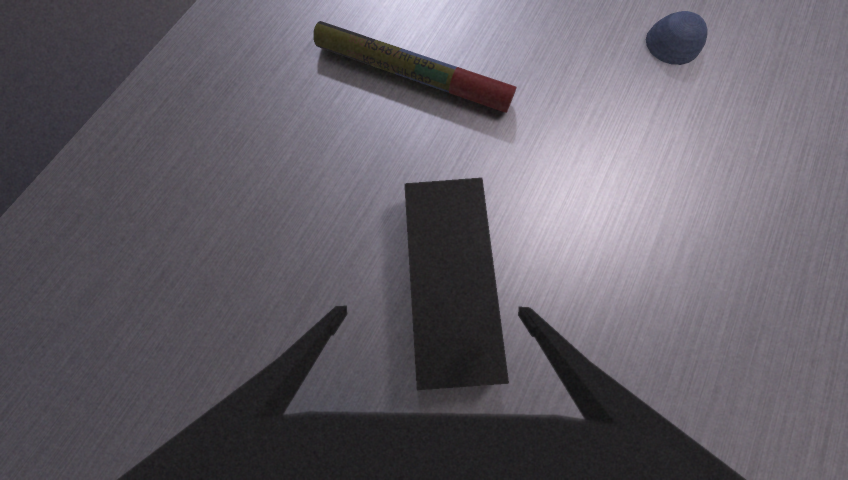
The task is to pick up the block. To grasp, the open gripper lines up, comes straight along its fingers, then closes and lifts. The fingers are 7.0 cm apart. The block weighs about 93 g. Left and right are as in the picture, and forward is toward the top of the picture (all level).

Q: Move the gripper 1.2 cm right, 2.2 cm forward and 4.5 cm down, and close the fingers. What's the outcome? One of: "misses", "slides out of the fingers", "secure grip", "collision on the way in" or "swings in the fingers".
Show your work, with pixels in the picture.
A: Open fingertips: [390, 274] and [515, 274]
Their height above the table: 0.7 cm
Way in: clear.
The fingers overlap it by 1.9 cm from their tips.
Width at the pads: 4.3 cm
Once gripped, the pads press on it about 5° from head-on.
Weight: about 93 g
Center of mass: [451, 278]
The pads can hold that.
Answer: secure grip

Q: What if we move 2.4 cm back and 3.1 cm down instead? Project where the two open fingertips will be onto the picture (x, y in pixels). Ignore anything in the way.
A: [360, 362] and [505, 364]

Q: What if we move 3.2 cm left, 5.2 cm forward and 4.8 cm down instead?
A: [319, 225] and [436, 225]

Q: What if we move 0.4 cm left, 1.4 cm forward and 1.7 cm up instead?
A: [327, 269] and [515, 270]

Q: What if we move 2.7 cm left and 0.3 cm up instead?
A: [279, 309] and [451, 310]

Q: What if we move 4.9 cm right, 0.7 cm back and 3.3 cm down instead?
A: [460, 326] and [602, 327]
